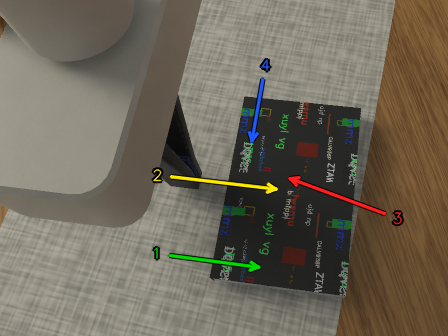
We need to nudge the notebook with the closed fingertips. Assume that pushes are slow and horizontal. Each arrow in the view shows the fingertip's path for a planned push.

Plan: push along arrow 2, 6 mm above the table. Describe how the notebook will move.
It slides along with almost no turn.
